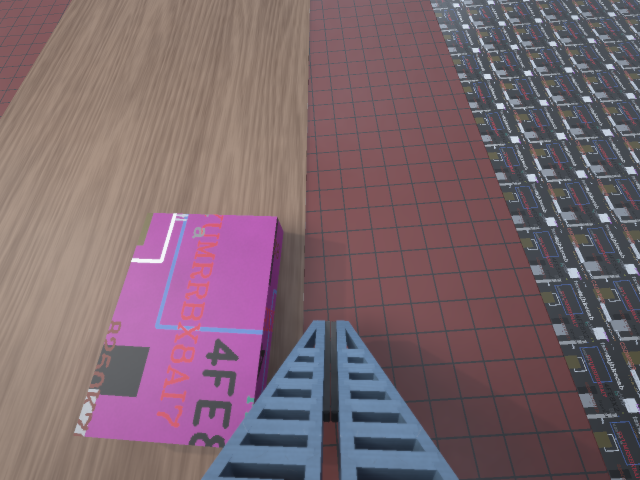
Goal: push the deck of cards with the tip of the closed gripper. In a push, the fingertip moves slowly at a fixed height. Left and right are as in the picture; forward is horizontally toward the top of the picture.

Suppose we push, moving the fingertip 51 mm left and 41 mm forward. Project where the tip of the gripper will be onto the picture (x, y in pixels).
(221, 234)

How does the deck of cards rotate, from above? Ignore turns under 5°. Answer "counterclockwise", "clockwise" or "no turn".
counterclockwise

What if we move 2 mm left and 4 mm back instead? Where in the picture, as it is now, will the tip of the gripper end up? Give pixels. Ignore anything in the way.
(325, 337)

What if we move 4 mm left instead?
(321, 325)

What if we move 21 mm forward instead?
(330, 275)

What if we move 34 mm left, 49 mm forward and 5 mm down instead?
(262, 222)
